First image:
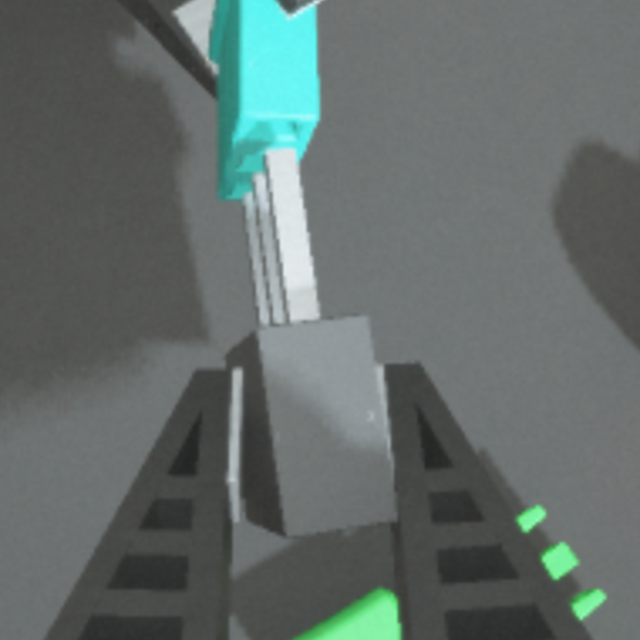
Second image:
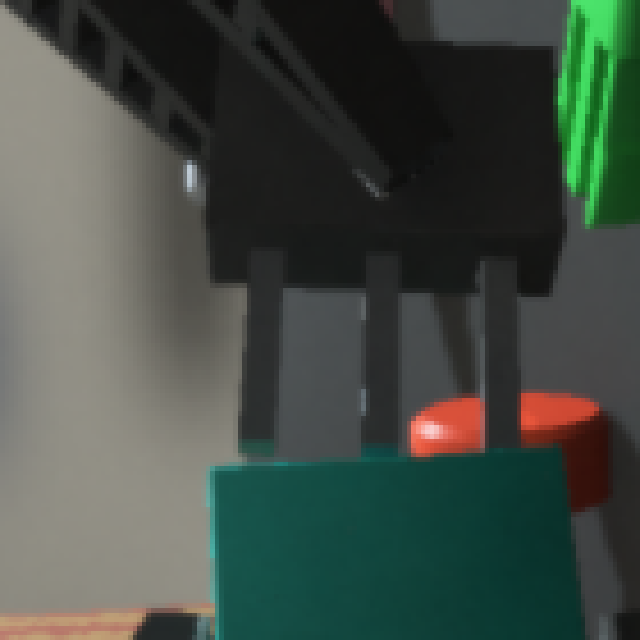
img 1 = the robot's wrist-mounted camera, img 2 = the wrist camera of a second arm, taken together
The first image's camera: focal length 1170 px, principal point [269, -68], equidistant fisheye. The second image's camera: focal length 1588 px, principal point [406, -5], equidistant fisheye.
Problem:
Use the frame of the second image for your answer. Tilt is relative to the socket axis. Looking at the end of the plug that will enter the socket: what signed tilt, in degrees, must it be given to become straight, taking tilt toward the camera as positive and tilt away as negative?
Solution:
-8°

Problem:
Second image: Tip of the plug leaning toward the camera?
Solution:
Yes

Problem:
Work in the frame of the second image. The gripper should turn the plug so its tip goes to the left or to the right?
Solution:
So the tip goes to the right.

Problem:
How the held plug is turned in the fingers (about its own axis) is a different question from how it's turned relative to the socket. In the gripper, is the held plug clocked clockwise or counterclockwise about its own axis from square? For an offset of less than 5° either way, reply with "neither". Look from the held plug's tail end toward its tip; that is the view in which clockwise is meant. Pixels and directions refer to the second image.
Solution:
clockwise

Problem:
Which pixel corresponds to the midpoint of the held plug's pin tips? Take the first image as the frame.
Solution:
[265, 175]

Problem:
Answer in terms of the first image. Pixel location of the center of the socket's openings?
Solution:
[263, 163]

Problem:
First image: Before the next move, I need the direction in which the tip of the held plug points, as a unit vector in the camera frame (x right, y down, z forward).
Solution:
[-0.13, -0.90, 0.41]

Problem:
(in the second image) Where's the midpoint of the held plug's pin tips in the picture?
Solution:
[379, 453]

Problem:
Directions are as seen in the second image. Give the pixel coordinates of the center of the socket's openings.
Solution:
[384, 469]

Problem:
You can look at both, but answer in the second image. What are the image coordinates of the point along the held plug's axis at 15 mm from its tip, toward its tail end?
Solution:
[381, 319]

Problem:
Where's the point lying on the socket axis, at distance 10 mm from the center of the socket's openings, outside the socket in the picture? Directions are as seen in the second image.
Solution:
[376, 373]

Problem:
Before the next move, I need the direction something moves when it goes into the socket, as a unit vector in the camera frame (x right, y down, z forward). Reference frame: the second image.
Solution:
[0.09, 0.84, -0.54]

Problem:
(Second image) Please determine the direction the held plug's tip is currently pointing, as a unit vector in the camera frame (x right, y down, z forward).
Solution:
[-0.01, 0.76, -0.65]

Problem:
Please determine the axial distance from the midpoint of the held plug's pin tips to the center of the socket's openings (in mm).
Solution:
1.8

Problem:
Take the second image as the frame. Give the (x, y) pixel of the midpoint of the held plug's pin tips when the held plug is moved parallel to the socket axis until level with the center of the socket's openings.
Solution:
[380, 470]

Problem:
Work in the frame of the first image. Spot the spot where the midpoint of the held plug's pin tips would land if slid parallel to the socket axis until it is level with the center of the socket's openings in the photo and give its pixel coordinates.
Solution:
[265, 163]

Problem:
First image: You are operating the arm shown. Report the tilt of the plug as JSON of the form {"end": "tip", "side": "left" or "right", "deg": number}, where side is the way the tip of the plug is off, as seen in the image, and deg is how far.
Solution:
{"end": "tip", "side": "left", "deg": 7}

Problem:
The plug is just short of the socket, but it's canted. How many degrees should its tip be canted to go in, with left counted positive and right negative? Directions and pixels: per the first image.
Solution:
-7°
